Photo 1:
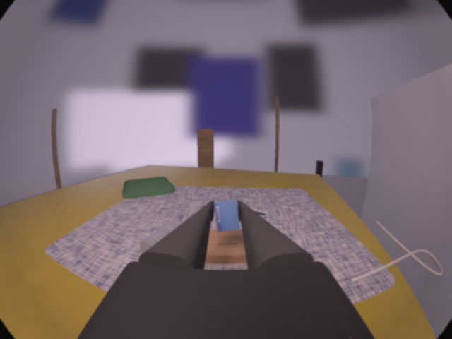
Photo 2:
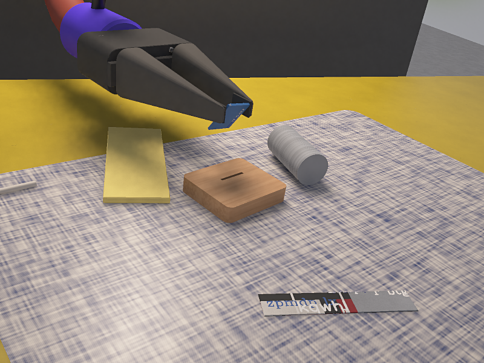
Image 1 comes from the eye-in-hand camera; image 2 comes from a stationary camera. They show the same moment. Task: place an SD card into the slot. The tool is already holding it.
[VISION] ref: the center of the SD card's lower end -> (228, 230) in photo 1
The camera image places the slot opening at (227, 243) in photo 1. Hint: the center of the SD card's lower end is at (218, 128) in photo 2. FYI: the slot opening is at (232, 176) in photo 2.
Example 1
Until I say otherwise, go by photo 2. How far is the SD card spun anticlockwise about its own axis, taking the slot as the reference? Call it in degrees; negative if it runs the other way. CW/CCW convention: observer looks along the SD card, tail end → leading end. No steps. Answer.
-1.1

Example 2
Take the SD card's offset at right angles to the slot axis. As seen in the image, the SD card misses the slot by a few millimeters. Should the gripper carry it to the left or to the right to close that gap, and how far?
To the right, 16.8 mm

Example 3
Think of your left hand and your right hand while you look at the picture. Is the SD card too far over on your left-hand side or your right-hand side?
It's too far over on the left-hand side.

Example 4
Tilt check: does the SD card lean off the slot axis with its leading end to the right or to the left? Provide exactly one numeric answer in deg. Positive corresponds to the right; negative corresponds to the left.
-27.2

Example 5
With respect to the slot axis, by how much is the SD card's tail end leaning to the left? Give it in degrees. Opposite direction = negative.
-27.2

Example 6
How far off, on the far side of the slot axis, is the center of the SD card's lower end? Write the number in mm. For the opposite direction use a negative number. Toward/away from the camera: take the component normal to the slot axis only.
16.5

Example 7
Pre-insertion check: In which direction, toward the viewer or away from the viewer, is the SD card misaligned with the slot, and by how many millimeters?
Away from the viewer, 16.5 mm

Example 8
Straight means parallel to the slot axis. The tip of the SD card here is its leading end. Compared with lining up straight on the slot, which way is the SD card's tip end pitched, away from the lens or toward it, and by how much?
Away from the lens, 19.0°

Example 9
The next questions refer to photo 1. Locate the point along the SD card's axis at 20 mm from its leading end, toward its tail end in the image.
(226, 211)

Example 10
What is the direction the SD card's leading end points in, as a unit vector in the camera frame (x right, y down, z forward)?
[0.13, 0.92, -0.36]

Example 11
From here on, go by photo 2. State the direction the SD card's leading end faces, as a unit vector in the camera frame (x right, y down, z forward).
[-0.56, 0.53, 0.63]

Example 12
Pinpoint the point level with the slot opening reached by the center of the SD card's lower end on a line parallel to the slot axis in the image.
(214, 164)

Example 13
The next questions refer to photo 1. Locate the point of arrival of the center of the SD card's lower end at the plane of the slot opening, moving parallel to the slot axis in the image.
(228, 255)

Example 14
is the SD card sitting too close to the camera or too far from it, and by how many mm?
too close to the camera, 23.5 mm

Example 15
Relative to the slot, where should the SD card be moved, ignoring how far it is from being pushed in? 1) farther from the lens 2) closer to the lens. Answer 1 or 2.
1
